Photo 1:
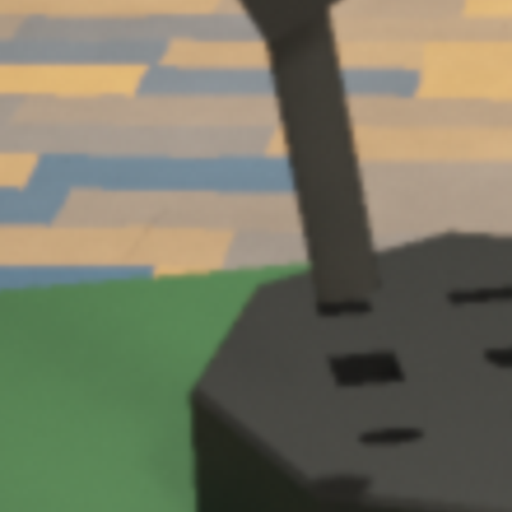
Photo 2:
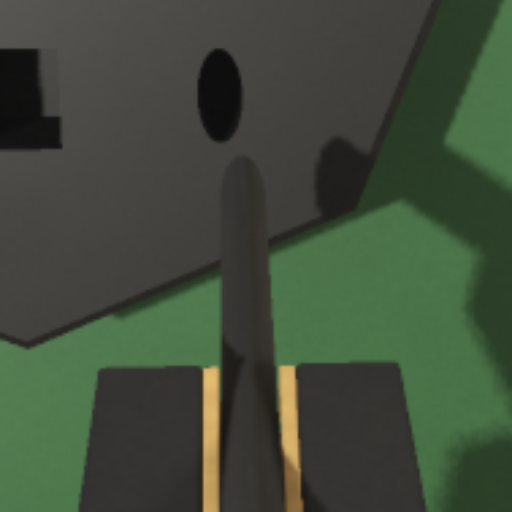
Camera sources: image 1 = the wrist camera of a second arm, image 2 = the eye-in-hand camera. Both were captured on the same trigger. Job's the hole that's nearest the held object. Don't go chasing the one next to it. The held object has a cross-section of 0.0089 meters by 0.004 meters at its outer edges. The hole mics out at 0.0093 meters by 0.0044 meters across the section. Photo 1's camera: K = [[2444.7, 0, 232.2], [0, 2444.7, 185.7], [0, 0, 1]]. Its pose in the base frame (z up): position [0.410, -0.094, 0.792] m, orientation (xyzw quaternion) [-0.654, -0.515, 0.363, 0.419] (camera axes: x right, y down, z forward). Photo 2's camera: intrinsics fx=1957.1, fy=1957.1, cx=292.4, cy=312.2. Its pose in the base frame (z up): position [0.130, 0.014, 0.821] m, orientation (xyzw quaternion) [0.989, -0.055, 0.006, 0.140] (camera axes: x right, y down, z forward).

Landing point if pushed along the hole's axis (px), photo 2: x=242, y=151
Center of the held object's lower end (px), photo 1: x=349, y=293
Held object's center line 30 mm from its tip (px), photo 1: x=309, y=85

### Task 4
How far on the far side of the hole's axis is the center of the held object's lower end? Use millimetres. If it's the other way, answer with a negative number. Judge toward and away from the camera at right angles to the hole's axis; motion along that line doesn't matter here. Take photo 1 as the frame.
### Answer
-2.9
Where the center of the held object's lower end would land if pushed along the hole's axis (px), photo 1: x=353, y=447

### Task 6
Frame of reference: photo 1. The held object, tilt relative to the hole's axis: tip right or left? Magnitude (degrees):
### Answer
Right, 8°

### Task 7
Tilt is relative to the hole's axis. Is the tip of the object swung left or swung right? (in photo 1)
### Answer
It's swung right.
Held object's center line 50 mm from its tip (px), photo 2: x=251, y=486
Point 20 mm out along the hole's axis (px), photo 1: x=388, y=304
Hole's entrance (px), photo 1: x=391, y=436
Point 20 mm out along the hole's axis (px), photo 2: x=218, y=134

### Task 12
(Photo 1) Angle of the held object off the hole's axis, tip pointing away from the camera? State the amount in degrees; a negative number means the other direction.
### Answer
2

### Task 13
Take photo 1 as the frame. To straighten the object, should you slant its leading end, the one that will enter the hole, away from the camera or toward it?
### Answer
toward
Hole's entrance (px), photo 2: x=219, y=96
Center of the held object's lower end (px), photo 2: x=243, y=203
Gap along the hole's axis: 23.1 mm
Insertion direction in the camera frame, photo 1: [0.04, 0.92, 0.39]
